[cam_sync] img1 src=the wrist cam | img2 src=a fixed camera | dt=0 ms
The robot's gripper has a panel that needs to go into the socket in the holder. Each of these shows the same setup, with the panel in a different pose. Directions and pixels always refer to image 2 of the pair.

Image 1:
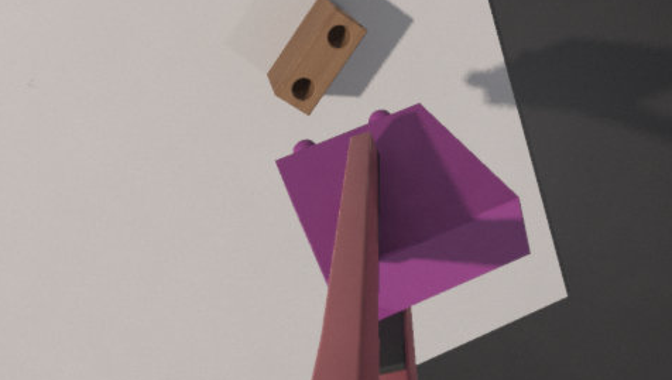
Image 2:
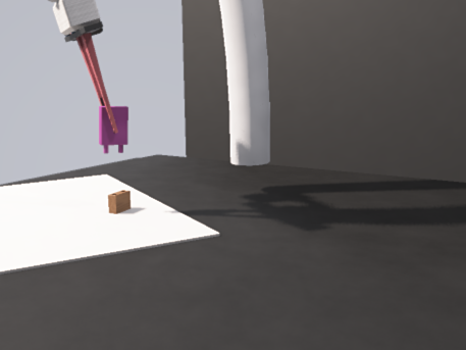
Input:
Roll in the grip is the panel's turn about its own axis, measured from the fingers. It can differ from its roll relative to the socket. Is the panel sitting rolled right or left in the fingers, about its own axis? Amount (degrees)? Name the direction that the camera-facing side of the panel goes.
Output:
0 degrees
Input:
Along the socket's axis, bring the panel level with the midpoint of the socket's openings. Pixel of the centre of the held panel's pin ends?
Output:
x=115, y=193
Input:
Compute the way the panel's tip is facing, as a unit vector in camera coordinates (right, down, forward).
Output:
[-0.02, 0.97, 0.25]
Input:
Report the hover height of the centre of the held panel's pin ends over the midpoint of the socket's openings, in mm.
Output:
50 mm

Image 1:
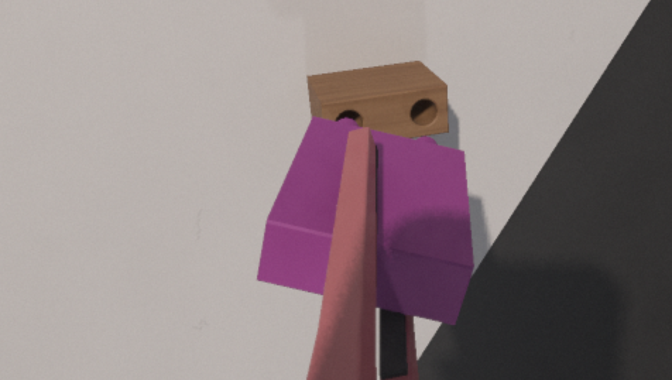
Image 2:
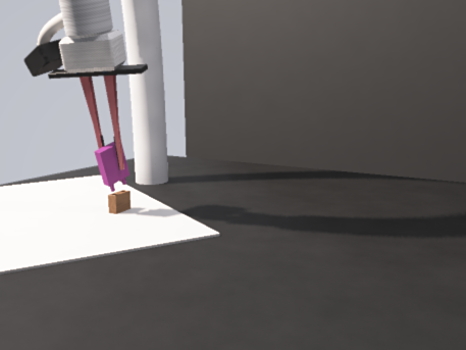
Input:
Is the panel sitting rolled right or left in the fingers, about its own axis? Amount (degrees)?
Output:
Left, 28 degrees
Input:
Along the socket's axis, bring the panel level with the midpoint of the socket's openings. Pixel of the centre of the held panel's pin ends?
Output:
x=119, y=193
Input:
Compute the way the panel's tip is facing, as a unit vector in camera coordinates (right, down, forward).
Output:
[0.22, 0.87, 0.45]
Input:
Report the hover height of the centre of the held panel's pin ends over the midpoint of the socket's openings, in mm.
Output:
7 mm

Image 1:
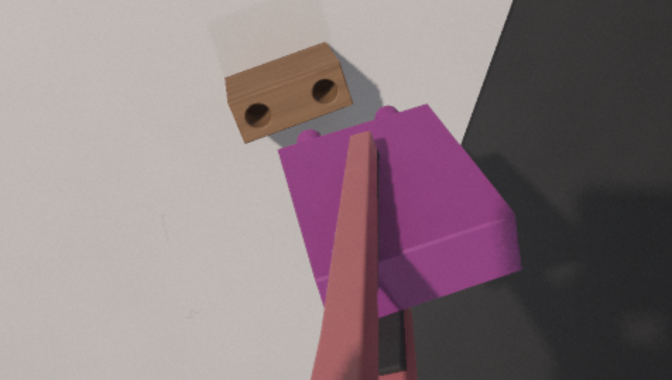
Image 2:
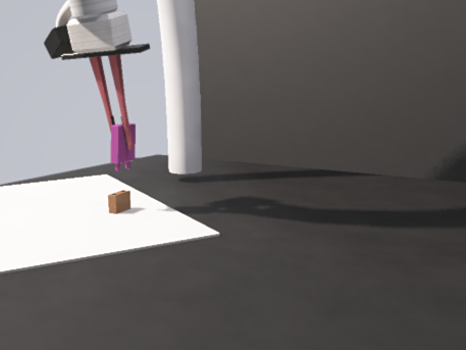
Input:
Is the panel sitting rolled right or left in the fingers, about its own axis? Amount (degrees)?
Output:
Left, 4 degrees
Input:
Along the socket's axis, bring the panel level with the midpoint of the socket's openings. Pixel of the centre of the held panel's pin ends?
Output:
x=124, y=190
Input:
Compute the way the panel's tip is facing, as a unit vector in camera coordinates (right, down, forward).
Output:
[-0.03, 0.97, 0.25]
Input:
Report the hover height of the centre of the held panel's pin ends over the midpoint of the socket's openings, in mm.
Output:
27 mm

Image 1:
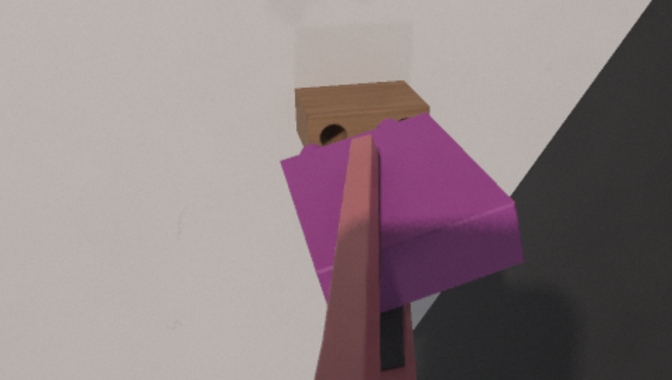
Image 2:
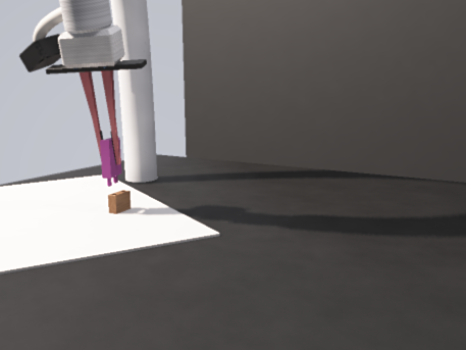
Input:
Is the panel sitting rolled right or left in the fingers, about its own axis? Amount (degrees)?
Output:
Left, 3 degrees
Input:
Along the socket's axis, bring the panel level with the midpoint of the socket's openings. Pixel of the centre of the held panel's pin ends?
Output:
x=113, y=193
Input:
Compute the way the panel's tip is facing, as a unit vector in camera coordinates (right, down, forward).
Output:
[0.05, 0.98, 0.20]
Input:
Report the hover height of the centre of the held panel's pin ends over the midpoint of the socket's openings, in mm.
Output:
11 mm

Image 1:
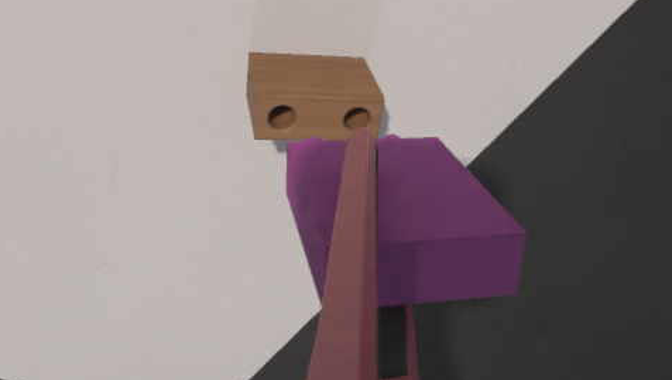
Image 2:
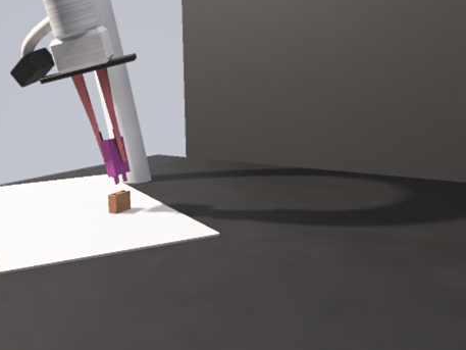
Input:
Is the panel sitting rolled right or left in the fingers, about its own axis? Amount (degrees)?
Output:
Left, 20 degrees
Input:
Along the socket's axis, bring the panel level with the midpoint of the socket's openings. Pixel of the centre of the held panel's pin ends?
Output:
x=121, y=191
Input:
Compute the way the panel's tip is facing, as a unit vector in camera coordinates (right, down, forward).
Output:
[0.21, 0.97, 0.11]
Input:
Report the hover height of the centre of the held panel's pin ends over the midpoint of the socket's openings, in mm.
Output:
11 mm

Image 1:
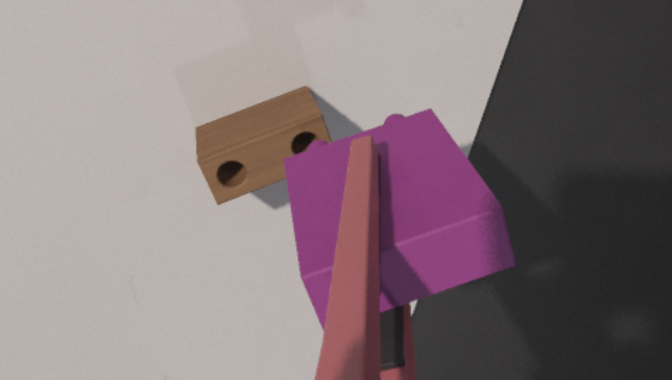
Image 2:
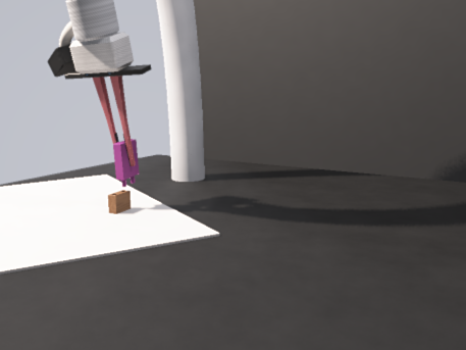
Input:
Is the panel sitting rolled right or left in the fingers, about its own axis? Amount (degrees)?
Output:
0 degrees
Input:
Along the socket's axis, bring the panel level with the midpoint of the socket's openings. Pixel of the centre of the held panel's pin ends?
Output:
x=128, y=189
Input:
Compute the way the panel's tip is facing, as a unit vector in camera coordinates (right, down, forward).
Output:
[0.08, 0.96, 0.27]
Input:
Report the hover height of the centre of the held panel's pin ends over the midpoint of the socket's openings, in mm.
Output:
6 mm
